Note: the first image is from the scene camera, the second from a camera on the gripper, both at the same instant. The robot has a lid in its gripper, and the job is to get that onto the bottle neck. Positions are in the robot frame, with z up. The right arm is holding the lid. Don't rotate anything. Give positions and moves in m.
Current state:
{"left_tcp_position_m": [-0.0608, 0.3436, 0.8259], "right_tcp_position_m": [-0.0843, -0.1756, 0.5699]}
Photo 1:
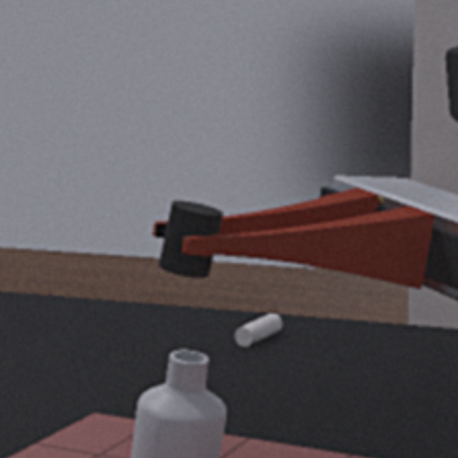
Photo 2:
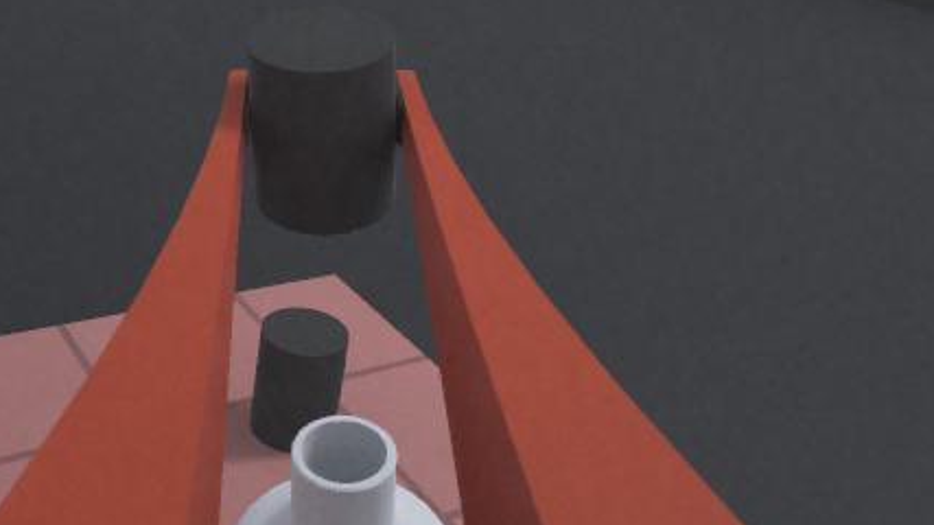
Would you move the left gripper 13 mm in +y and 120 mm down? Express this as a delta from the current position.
[0.0000, 0.0130, -0.1200]
